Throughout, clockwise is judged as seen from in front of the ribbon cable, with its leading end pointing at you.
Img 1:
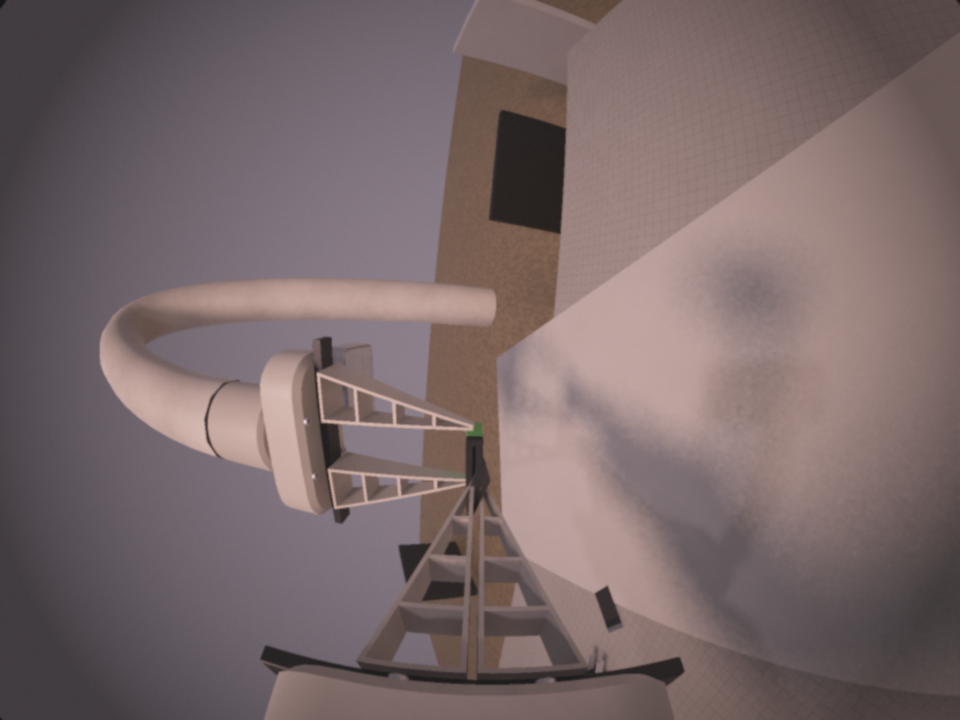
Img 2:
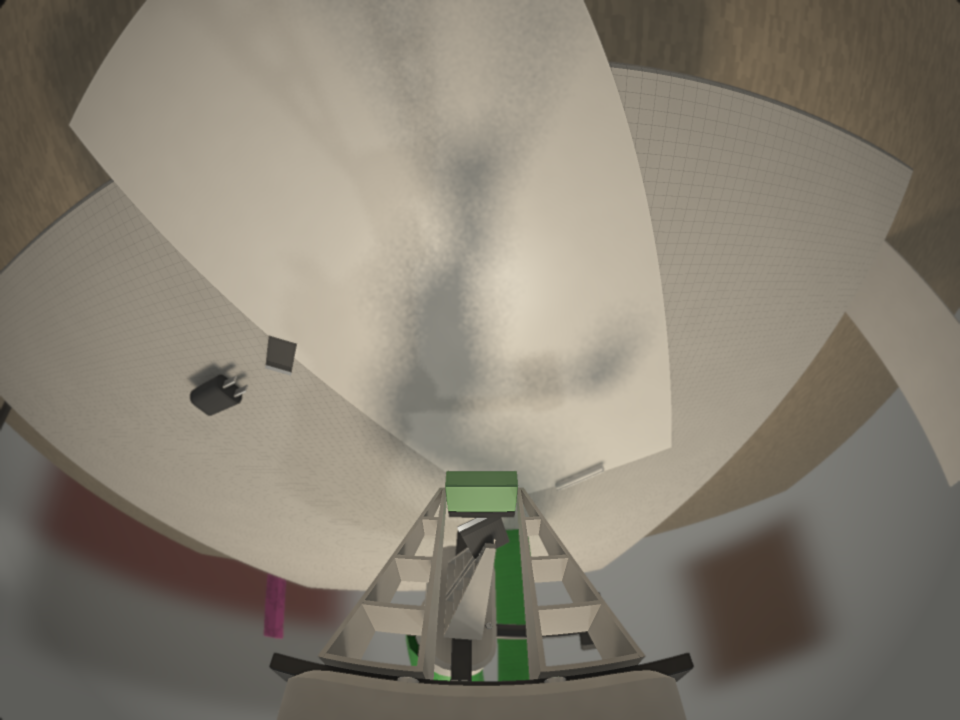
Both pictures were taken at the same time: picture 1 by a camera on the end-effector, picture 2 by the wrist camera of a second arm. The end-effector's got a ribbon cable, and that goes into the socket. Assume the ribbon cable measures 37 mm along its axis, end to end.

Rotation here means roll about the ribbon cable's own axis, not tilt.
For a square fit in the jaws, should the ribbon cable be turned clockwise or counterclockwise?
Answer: clockwise

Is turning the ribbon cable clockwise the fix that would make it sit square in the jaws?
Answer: yes

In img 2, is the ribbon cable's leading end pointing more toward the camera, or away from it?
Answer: toward
